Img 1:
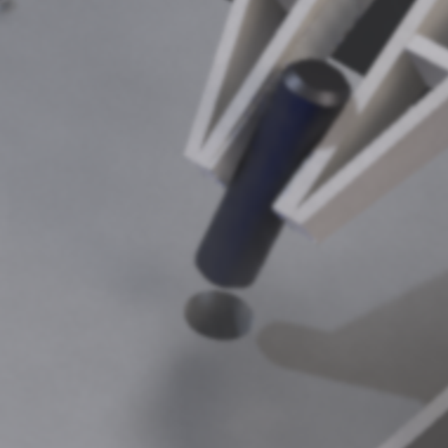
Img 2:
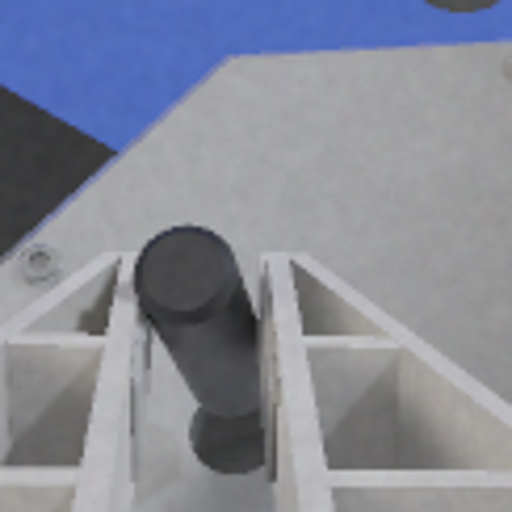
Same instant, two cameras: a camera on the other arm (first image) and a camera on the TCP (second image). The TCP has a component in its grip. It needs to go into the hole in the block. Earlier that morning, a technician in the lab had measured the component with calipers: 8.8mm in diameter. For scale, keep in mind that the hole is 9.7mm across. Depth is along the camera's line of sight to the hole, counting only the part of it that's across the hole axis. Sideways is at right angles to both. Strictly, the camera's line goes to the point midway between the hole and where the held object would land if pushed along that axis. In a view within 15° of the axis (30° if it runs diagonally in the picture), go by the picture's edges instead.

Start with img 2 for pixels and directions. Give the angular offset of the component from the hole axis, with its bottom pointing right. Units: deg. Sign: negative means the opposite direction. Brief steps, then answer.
Bottom at (232, 377)
30 mm back along its center line: (187, 281)
If it were straight, that would be at (217, 229)
The difference has a component of 34.1 px left
At about 11.94 px/mm, that's 34.1 / 11.94 = 2.9 mm
Its rear end leans asin(2.9 / 30) = 6° that way, so its bottom points right
So: 6
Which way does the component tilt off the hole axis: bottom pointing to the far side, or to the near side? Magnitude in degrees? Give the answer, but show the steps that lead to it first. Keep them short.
Bottom at (232, 377)
30 mm back along its center line: (187, 281)
If it were straight, that would be at (217, 229)
The difference has a component of 45.8 px to the near side
At about 10.43 px/mm, that's 45.8 / 10.43 = 4.4 mm
Its rear end leans asin(4.4 / 30) = 8° that way, so its bottom points to the far side
So: Far side, 8 degrees
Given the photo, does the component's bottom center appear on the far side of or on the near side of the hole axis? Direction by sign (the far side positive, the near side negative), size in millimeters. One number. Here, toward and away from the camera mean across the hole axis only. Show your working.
Img 2: bottom at (232, 377), hole at (234, 432)
Img 1: bottom at (222, 271), hole at (218, 315)
Let g be the gap along the axis, d the offset away from img 2's camera, and s the offset to the right in img 2
s ≈ 0.3 mm
In img 2 it looks 5.5 mm out along the axis: 0.38 g + 0.92 d = 5.5
In img 1 it looks 5.7 mm out along the axis: 0.72 g - 0.64 d + 0.28 s = 5.7
Solving: g = 9.6 mm, d = 2.0 mm
So: 2.0
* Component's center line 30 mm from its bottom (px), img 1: (312, 92)
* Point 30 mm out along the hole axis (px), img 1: (266, 149)
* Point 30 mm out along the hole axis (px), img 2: (221, 302)
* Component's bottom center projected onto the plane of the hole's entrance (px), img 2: (235, 414)
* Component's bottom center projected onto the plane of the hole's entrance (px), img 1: (208, 321)
